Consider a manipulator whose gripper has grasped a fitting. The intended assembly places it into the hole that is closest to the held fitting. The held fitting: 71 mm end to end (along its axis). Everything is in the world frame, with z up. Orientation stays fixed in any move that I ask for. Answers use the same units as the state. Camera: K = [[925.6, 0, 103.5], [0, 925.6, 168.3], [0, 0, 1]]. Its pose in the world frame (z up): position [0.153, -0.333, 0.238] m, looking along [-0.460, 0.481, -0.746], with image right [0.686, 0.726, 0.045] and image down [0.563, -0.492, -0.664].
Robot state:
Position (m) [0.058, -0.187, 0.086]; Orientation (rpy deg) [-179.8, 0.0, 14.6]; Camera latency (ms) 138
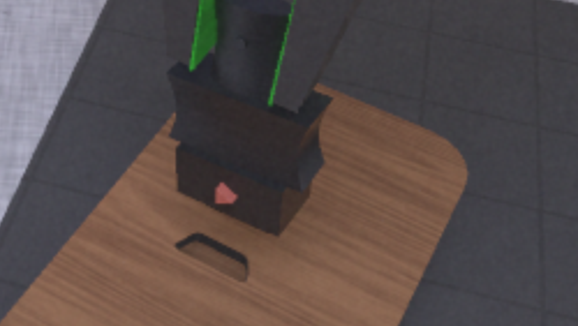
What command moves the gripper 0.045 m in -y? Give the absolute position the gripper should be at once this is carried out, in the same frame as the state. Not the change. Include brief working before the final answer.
Now at [0.058, -0.187, 0.086]
Move by [0.000, -0.045, 0.000]
x: 0.058 + 0.000 = 0.058
y: -0.187 - 0.045 = -0.232
z: 0.086 + 0.000 = 0.086
So: [0.058, -0.232, 0.086]
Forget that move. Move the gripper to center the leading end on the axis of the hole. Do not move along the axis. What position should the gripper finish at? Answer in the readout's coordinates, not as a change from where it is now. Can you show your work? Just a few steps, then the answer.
Now at [0.058, -0.187, 0.086]
Move by [-0.005, -0.001, 0.000]
x: 0.058 - 0.005 = 0.053
y: -0.187 - 0.001 = -0.188
z: 0.086 + 0.000 = 0.086
So: [0.053, -0.188, 0.086]
